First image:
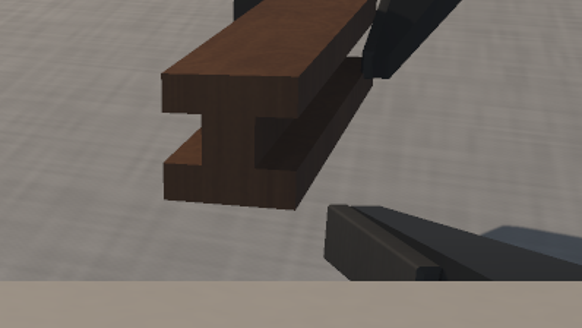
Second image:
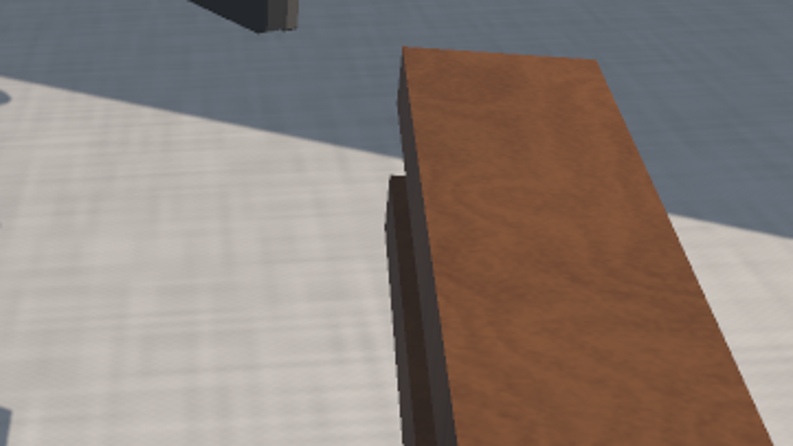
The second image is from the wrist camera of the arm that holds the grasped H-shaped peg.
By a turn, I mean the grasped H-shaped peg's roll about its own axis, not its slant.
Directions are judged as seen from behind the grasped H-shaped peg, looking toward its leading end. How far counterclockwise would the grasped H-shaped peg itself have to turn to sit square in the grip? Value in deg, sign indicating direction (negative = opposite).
4
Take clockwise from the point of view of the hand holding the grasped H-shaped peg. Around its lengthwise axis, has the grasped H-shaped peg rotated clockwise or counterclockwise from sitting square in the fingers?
Clockwise
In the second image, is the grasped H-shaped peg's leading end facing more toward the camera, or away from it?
Away
